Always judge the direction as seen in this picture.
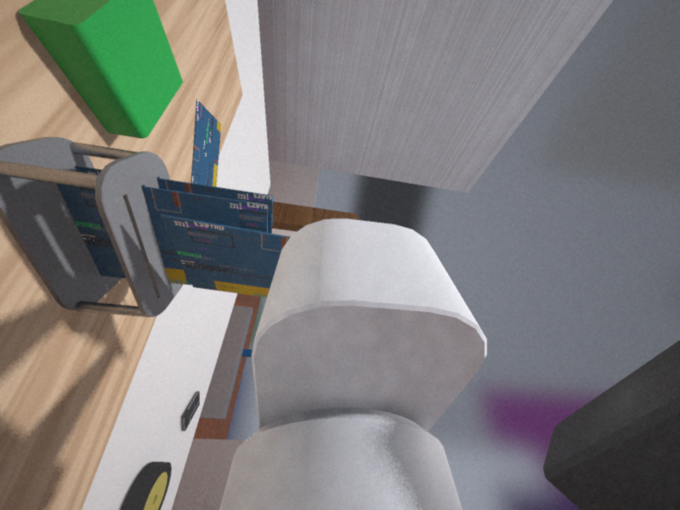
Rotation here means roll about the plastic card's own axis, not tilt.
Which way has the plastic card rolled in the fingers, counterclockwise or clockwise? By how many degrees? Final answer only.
counterclockwise, 17 deg
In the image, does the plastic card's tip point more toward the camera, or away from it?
away
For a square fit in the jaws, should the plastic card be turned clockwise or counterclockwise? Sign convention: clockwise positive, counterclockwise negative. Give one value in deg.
+17
